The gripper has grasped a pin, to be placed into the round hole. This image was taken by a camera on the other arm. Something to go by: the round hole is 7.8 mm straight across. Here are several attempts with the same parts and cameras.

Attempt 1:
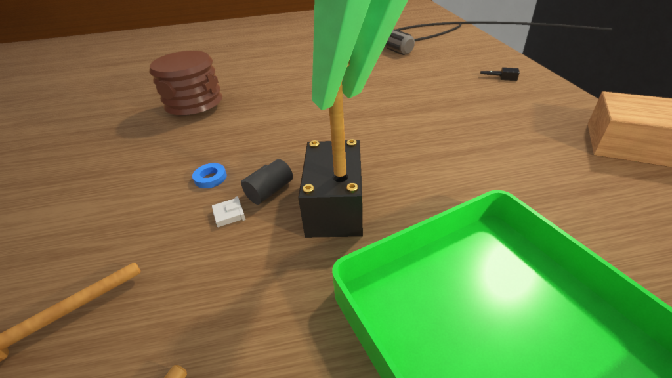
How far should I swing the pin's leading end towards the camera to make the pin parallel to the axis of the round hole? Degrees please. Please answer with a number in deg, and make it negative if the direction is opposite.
0.0

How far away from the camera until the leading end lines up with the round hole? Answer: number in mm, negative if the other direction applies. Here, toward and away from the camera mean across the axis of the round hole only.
0.0
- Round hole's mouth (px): [340, 177]

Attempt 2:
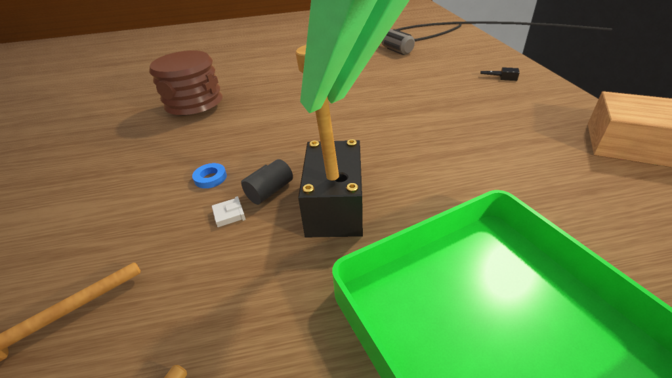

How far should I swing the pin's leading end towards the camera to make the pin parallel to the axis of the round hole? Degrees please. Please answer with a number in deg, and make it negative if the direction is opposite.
-1.2

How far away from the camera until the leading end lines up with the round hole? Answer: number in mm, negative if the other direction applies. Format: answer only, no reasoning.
3.0
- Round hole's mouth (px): [340, 177]
